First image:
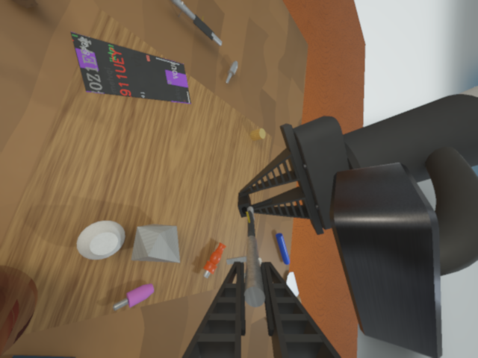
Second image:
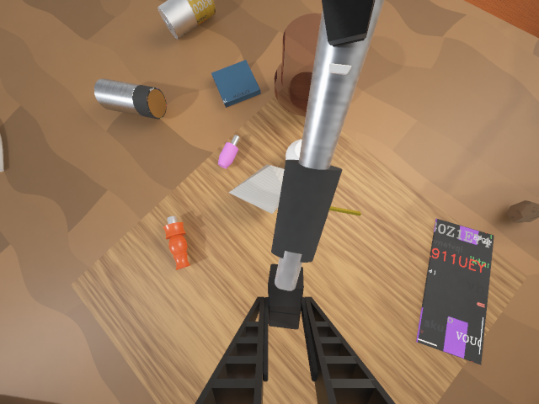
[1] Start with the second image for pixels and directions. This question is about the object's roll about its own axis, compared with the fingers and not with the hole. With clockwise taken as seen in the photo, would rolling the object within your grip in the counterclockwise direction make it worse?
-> Yes
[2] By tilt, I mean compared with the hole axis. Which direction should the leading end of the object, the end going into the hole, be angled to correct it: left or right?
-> right
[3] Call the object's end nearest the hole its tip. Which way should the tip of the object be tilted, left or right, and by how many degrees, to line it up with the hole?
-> Right, 7 degrees
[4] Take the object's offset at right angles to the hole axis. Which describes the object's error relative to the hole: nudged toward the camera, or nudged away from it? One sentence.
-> It's nudged toward the camera.
